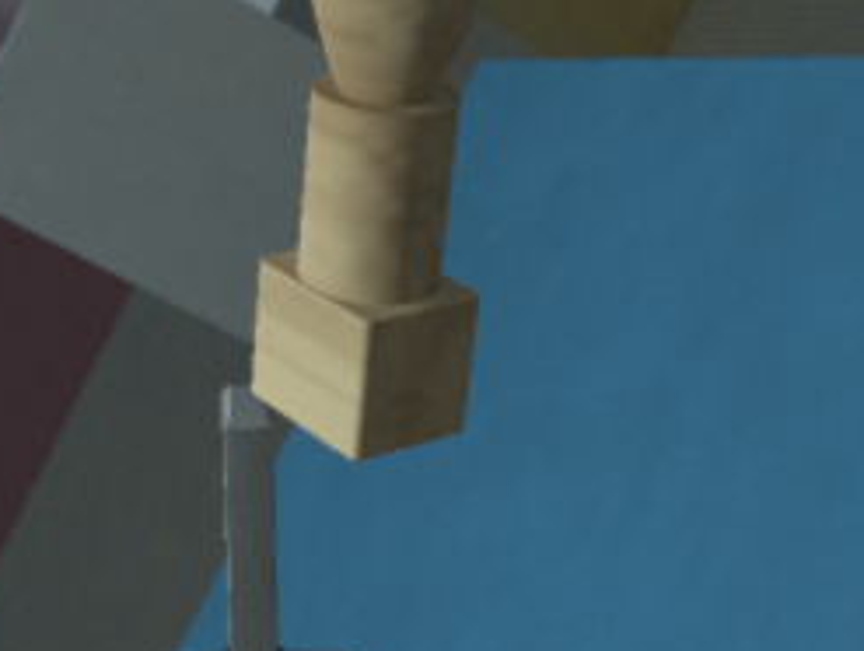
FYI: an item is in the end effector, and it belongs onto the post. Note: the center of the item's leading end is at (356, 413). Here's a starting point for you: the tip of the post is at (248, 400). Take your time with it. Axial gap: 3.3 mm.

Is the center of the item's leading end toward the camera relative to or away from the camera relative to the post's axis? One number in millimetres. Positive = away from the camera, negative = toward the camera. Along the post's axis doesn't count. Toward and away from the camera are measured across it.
-9.1
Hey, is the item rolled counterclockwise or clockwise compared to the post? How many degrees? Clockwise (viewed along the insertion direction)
Counterclockwise, 34°
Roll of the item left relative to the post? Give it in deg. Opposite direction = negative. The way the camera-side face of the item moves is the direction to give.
-34
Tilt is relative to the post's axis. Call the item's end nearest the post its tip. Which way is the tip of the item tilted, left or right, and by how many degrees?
Left, 5 degrees
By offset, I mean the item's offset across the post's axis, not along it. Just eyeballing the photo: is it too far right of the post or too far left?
It's too far right.
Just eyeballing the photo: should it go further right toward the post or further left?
It should go further left.
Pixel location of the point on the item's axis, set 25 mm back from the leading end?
(387, 81)
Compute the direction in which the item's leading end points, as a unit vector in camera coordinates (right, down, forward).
[-0.07, 0.88, 0.48]
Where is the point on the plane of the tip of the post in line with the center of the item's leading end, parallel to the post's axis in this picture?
(356, 452)
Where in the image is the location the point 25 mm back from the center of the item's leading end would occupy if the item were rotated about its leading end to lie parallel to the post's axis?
(358, 81)
